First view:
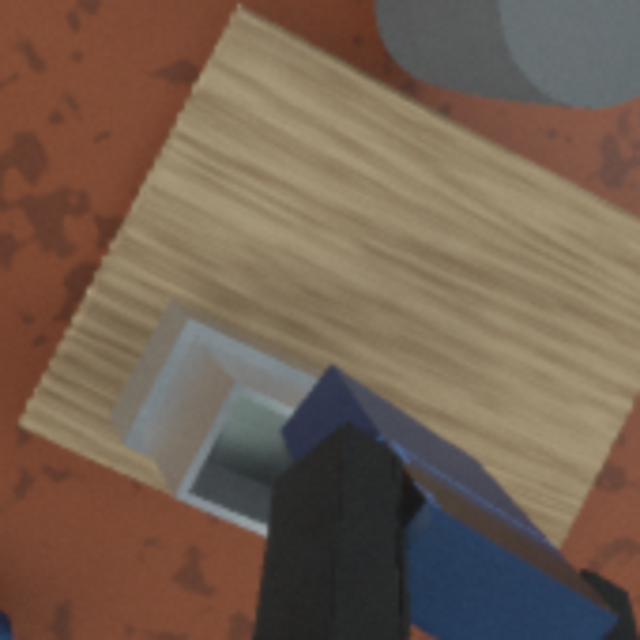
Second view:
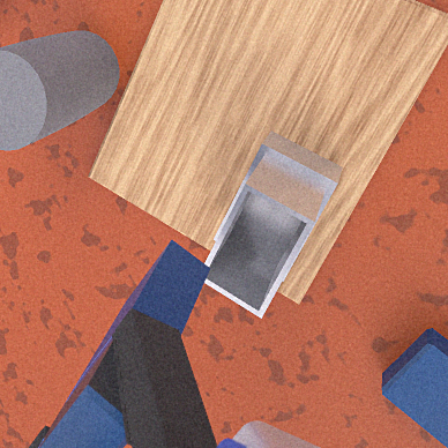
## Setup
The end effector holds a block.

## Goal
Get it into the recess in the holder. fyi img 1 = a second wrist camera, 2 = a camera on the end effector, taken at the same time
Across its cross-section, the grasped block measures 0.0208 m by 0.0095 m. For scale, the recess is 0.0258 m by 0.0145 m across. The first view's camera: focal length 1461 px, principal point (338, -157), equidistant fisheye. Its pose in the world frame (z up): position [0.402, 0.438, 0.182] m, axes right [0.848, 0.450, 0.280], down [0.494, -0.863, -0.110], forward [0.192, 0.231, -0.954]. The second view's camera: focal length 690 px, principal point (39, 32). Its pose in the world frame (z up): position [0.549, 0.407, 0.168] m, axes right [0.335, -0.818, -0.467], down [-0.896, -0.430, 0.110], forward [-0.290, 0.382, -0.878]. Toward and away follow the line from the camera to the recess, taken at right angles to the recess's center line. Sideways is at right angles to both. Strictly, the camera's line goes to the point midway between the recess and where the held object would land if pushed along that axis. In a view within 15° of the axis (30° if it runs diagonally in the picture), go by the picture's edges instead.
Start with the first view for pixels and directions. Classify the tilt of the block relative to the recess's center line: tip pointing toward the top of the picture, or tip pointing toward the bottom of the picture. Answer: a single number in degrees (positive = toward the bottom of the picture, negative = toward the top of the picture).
-1
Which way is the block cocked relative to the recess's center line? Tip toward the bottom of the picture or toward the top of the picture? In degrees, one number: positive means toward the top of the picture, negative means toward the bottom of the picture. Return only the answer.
1
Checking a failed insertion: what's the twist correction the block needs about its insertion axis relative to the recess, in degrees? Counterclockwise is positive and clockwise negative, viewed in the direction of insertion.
9°
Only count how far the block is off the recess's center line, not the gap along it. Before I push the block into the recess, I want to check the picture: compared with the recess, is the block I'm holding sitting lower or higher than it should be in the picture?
higher
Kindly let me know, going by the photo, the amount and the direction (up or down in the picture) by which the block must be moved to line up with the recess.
Down, 12.8 mm
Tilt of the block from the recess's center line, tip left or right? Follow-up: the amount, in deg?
6° right
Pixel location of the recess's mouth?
(301, 482)
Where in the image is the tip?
(378, 444)
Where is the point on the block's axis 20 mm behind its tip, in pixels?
(419, 503)
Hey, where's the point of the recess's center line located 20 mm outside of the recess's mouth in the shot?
(345, 533)
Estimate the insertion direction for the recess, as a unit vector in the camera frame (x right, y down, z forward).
[-0.28, 0.11, 0.95]
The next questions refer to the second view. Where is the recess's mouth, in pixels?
(253, 251)
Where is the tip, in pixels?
(167, 284)
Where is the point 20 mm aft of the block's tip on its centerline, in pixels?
(137, 341)
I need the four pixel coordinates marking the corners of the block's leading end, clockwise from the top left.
(174, 243), (205, 266), (160, 323), (131, 300)
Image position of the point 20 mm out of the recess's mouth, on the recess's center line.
(235, 287)
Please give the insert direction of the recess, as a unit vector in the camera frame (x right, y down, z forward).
[0.47, -0.11, 0.88]
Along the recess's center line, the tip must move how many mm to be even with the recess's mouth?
26.3 mm
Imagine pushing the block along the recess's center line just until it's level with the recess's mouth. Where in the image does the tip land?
(199, 238)
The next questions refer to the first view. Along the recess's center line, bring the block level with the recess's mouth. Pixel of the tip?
(315, 387)
